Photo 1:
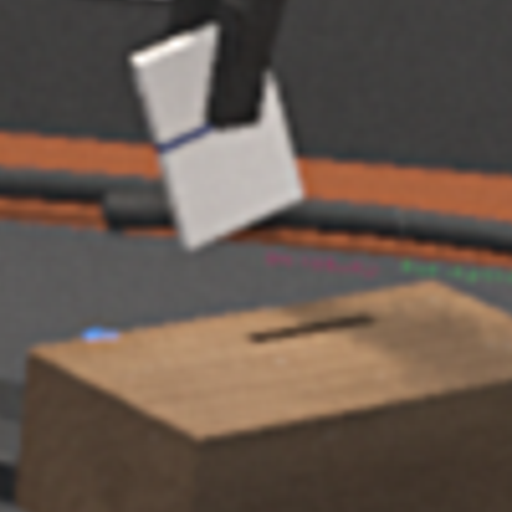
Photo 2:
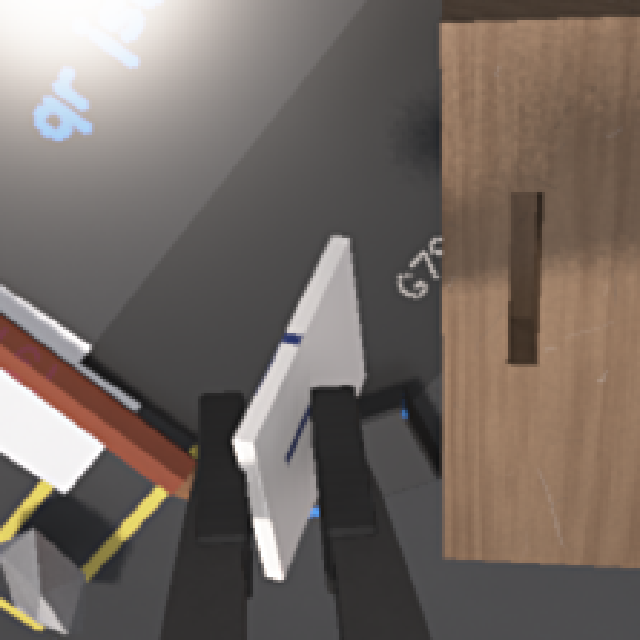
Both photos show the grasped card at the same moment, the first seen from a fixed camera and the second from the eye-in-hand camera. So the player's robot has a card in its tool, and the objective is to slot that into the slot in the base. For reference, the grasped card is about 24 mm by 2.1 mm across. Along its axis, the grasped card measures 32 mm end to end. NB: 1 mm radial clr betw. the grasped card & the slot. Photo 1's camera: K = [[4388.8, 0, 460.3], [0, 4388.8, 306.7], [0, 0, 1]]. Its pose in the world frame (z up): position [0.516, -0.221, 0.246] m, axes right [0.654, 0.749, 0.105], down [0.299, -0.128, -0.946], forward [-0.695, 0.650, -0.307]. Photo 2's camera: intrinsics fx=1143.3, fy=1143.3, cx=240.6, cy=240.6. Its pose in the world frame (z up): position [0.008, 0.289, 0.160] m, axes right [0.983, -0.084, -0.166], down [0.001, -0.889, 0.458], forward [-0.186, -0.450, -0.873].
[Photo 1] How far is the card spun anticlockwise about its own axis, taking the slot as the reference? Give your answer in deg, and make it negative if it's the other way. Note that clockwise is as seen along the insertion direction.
0
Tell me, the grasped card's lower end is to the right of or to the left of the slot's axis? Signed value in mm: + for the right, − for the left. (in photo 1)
-12.6
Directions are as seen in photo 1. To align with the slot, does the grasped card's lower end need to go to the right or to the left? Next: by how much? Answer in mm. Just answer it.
Right, 12.6 mm
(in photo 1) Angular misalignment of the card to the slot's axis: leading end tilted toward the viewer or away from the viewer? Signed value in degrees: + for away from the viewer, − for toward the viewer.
-1
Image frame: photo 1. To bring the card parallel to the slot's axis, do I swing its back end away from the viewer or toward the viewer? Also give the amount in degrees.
Toward, 1°
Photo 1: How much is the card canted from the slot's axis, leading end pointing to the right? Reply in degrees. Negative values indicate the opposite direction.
20
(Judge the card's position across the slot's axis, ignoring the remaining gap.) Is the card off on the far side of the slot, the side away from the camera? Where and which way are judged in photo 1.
Yes
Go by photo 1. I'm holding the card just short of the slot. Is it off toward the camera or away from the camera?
It's off away from the camera.
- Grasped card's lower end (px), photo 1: (243, 223)
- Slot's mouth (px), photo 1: (311, 328)
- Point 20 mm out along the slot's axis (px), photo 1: (323, 209)
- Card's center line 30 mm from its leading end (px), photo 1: (196, 47)
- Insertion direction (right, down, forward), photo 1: [-0.11, 0.95, 0.31]
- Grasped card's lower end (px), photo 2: (350, 308)
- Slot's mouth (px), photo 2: (524, 282)
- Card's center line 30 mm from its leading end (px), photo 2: (265, 500)
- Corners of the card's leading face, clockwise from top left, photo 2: (332, 235), (349, 237), (366, 375), (350, 372)
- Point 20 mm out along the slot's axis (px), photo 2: (533, 367)
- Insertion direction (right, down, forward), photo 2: [0.17, -0.46, 0.87]
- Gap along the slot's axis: 10.9 mm
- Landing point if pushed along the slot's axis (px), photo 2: (357, 267)
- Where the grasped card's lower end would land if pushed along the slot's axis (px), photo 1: (237, 286)
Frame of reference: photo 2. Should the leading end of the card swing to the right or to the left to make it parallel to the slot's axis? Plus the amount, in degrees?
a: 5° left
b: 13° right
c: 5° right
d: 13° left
d
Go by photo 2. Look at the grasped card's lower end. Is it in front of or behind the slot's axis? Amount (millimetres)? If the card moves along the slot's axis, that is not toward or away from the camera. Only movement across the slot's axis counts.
In front, 1.4 mm
